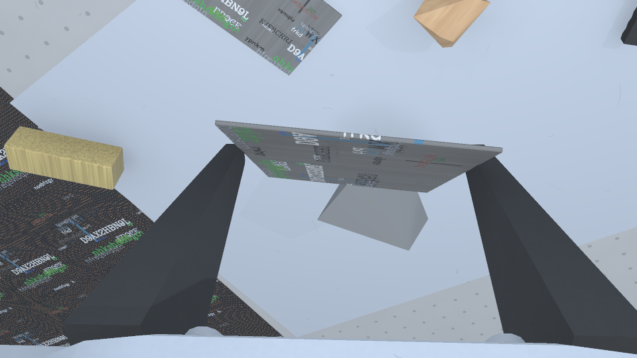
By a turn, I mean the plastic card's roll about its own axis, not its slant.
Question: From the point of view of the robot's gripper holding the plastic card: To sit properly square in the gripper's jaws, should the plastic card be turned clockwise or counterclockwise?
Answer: Counterclockwise

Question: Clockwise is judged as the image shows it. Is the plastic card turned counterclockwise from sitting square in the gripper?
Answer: No

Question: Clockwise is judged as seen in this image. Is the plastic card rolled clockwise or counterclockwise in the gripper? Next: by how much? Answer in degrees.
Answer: 5 degrees clockwise
